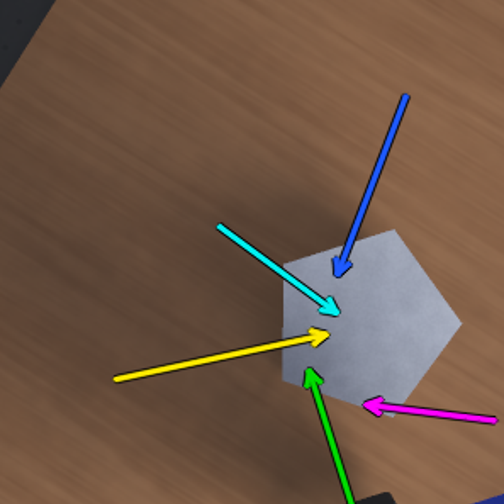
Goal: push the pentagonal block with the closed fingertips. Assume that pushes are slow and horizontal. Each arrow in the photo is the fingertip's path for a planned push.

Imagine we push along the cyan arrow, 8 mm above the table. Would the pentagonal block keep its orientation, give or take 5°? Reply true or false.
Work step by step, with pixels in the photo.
The push goes from (219, 226) to (336, 312).
In the photo, it goes mostly right.
The center of mass is at (359, 326).
The push's line passes through the center of mass.
Pushing right, through the center of mass, slides it with almost no turn.
Answer: true
